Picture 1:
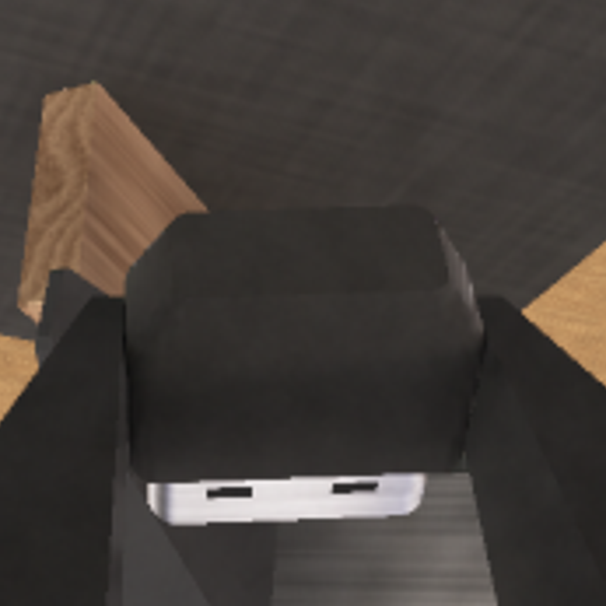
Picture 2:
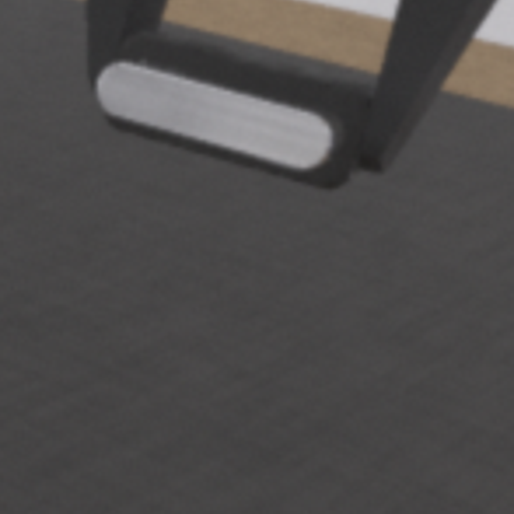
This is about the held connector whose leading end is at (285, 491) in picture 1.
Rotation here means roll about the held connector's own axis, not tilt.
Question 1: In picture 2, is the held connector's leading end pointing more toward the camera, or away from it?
toward
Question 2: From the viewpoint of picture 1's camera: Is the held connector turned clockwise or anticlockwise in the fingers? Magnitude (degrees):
anticlockwise, 2°
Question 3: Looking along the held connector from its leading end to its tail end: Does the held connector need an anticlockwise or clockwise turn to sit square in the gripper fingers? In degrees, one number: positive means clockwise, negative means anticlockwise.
-2
